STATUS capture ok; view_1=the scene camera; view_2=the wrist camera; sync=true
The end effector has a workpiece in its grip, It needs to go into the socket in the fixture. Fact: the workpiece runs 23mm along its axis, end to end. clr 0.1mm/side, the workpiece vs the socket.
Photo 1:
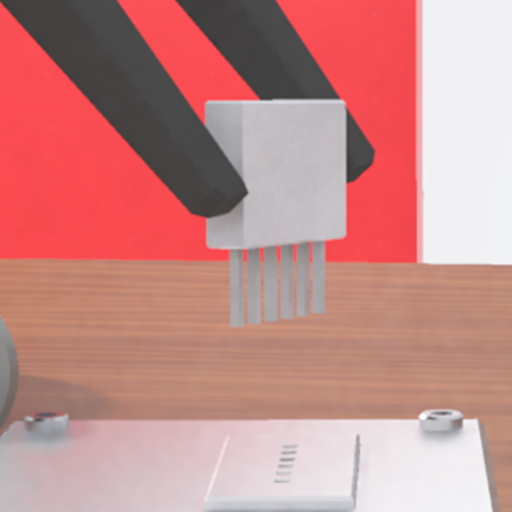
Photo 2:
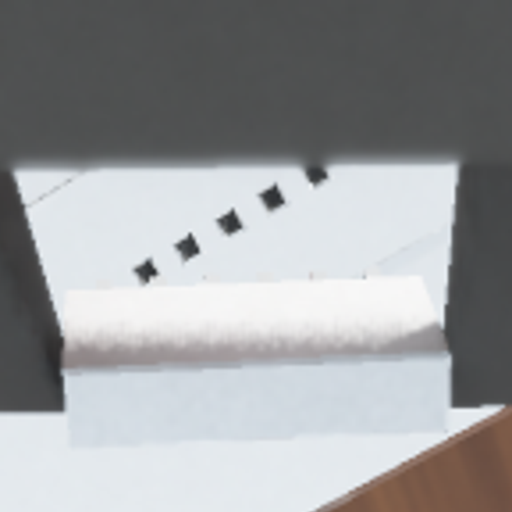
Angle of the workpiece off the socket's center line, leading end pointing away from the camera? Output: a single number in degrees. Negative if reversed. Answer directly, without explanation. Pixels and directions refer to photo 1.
-3.6
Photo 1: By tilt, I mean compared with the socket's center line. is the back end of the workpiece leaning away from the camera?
yes
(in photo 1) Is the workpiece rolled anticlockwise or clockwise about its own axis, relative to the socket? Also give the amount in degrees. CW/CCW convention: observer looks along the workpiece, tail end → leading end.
clockwise, 27.2°
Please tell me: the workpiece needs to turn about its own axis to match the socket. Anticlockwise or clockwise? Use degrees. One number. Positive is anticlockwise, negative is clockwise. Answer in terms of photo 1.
27.2
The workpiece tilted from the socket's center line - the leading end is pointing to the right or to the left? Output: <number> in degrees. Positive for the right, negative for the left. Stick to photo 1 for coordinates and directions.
-0.3
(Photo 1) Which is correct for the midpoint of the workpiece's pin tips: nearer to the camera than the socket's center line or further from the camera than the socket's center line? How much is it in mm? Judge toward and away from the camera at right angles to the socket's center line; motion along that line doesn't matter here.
nearer, 1 mm
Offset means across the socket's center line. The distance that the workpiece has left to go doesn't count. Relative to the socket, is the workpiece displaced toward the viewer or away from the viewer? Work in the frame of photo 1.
Toward the viewer
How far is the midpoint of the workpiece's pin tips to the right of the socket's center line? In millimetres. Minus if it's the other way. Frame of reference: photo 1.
-1
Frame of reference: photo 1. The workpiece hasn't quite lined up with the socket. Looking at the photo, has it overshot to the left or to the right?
It has overshot to the left.
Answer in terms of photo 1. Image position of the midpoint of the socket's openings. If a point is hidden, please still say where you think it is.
[286, 463]
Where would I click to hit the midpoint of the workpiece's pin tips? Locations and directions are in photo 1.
[279, 319]
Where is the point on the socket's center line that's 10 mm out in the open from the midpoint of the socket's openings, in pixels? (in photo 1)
[285, 372]
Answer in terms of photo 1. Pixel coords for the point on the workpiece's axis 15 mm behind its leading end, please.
[278, 179]
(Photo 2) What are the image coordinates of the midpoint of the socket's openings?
[251, 211]
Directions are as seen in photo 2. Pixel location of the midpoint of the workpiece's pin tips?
[238, 281]
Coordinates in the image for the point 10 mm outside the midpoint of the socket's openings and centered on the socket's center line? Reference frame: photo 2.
[251, 256]
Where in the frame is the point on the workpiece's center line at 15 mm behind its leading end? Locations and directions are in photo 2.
[251, 355]
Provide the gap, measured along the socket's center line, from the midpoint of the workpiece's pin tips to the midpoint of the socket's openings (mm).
16 mm
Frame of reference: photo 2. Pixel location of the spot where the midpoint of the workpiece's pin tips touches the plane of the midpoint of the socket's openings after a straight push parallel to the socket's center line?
[239, 209]
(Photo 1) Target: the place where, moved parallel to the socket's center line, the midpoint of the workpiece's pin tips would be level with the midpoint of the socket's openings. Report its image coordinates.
[281, 464]
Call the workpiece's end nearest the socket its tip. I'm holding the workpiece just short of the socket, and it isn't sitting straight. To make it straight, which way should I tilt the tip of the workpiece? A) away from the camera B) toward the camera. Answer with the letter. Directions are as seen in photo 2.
B
